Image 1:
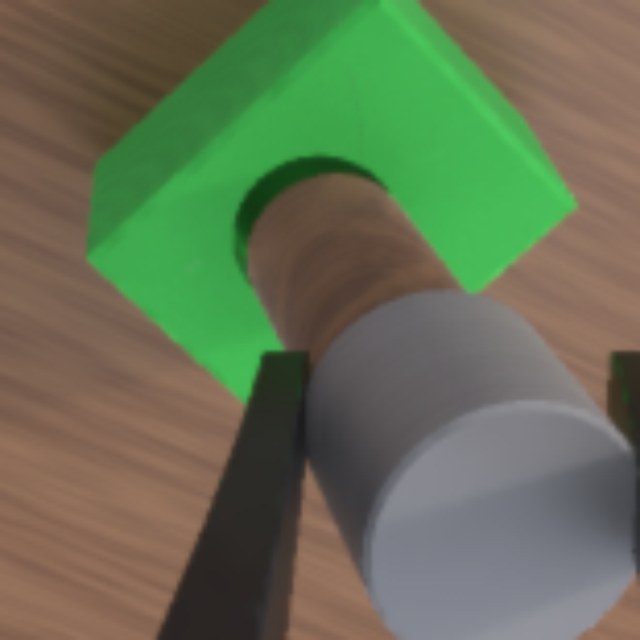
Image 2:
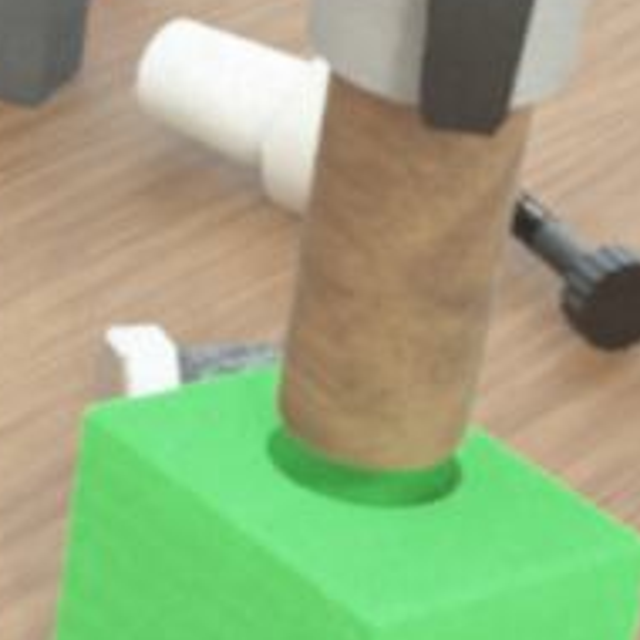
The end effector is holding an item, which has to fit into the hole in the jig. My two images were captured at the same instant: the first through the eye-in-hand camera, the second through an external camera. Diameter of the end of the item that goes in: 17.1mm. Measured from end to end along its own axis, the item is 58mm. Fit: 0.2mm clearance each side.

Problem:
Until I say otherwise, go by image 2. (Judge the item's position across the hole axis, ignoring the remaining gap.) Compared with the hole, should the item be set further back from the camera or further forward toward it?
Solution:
Further back

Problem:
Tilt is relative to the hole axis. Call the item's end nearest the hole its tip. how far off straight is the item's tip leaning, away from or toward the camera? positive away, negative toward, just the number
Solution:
+8°
